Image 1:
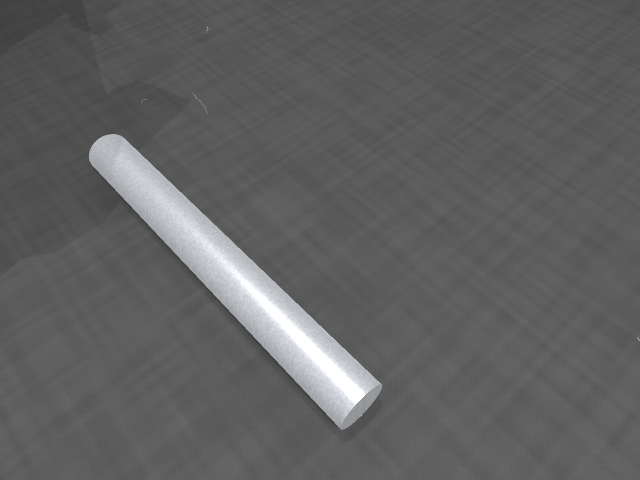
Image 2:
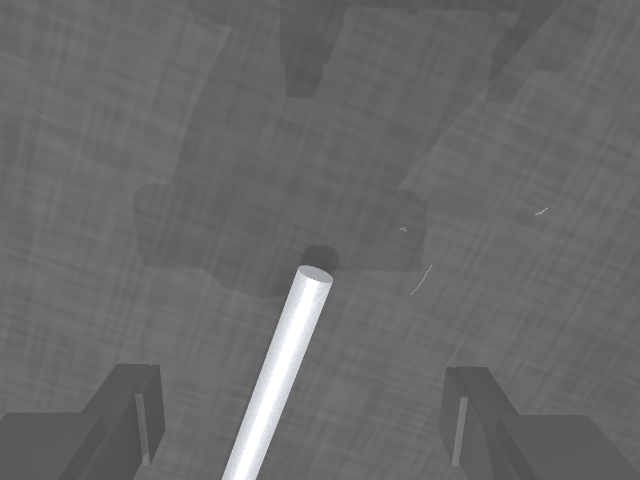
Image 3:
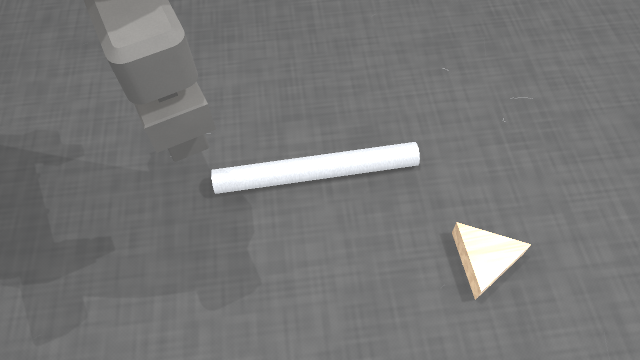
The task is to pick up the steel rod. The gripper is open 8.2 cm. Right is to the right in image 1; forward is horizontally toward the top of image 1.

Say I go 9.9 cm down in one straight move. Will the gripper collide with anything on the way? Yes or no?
No
